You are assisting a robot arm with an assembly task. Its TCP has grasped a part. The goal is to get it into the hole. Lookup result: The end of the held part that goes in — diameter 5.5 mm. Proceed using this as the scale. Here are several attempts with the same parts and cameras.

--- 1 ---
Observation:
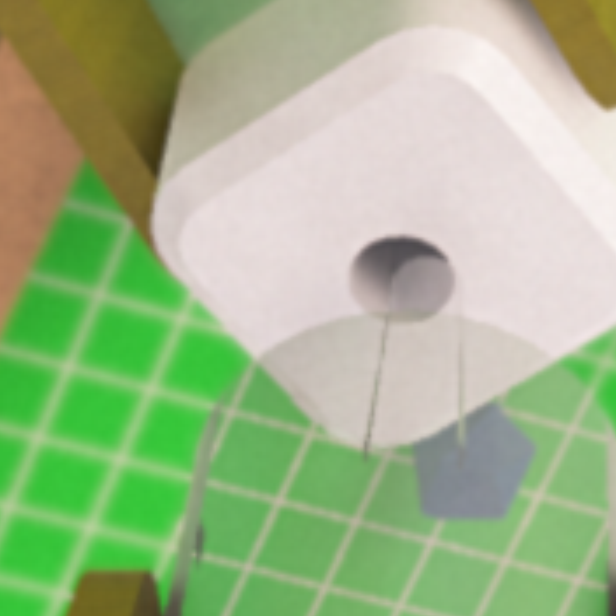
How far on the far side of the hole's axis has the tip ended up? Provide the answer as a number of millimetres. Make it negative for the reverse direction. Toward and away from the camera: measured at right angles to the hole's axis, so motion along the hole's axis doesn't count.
-1.6

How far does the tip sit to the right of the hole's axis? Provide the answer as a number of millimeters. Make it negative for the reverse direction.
1.6

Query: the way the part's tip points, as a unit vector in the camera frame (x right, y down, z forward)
[0.01, -0.47, 0.88]

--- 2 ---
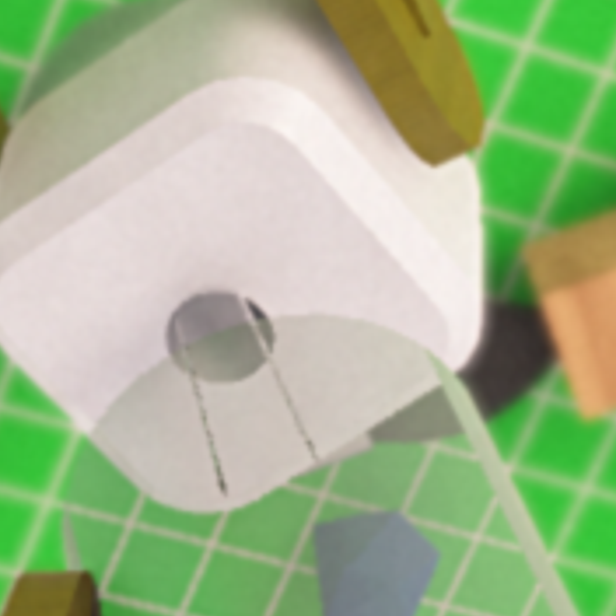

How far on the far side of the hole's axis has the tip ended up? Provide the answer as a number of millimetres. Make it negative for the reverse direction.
-1.9

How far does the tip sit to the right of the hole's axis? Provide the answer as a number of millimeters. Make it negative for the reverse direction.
-0.7

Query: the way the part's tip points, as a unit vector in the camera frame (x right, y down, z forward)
[-0.30, -0.42, 0.86]

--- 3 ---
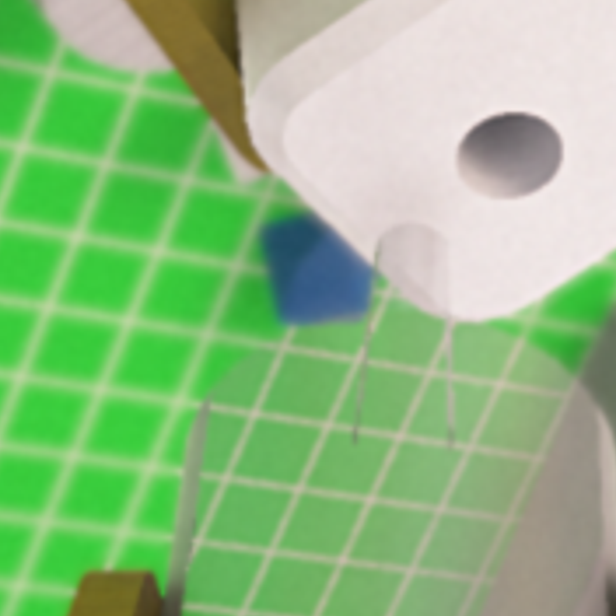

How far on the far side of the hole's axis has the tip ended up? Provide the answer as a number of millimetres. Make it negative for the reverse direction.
3.7

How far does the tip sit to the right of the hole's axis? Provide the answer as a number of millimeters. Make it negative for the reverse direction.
-6.8

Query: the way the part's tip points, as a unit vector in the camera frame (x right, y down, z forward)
[-0.01, -0.55, 0.83]

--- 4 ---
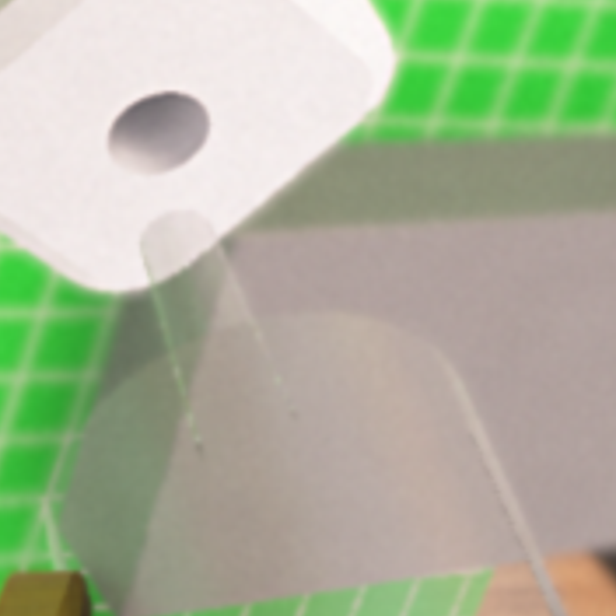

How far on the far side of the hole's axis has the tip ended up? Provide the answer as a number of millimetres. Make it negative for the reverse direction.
-0.4

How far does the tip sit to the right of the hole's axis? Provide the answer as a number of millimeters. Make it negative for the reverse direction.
-1.5

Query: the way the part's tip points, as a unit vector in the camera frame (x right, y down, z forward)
[-0.34, -0.59, 0.73]

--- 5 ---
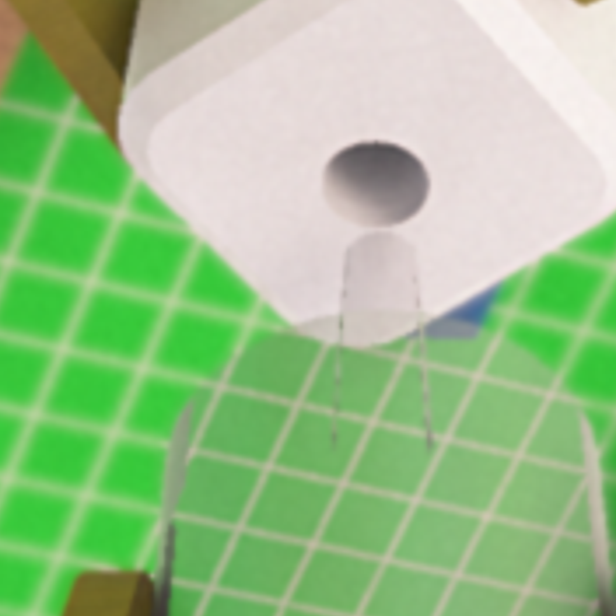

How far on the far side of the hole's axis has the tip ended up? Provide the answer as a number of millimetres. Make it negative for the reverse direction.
3.4

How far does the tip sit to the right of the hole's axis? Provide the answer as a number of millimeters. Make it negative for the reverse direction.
0.5

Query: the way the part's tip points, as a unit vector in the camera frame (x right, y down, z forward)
[-0.06, -0.53, 0.84]

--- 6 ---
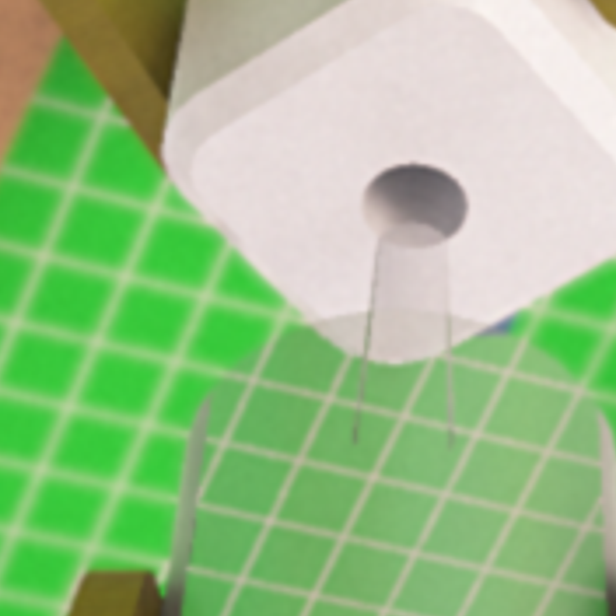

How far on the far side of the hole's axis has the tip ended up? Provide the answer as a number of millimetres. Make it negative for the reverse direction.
0.0

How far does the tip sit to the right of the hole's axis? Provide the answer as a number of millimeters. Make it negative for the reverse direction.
0.0

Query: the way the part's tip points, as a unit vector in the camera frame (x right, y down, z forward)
[-0.01, -0.55, 0.83]

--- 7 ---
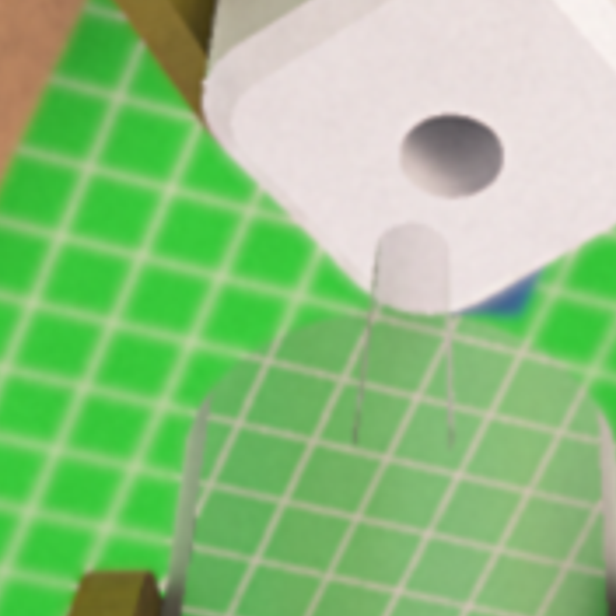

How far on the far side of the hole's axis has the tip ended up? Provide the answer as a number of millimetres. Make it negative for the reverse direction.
1.3

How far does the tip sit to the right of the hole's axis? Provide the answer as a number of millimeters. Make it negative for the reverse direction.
-2.1

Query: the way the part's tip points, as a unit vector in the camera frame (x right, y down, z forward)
[-0.01, -0.55, 0.83]
